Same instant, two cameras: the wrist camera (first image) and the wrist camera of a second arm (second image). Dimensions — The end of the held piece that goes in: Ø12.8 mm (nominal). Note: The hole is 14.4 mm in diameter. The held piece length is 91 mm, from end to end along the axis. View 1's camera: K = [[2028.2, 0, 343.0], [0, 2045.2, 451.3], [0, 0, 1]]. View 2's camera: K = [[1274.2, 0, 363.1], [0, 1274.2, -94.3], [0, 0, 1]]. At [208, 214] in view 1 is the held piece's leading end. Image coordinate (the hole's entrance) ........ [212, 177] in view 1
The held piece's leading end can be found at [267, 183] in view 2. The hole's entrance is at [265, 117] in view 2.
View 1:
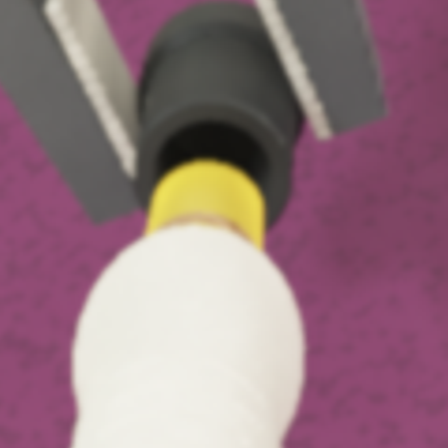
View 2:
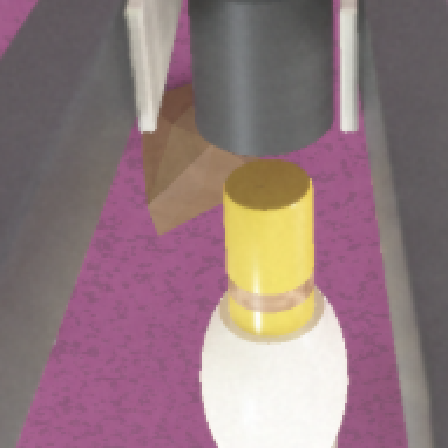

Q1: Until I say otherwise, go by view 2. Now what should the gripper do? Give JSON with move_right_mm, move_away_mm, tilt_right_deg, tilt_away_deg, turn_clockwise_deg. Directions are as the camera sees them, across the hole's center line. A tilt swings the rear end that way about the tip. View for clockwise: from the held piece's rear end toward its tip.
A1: {"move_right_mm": 0.0, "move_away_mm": 0.0, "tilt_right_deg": 0, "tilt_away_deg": 0, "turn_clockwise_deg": 0}
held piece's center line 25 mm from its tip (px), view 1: [196, 309]
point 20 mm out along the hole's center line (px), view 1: [204, 245]
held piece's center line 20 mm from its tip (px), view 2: [271, 294]
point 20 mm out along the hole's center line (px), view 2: [269, 234]
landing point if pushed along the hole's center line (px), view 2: [265, 117]
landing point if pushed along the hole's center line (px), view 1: [212, 177]
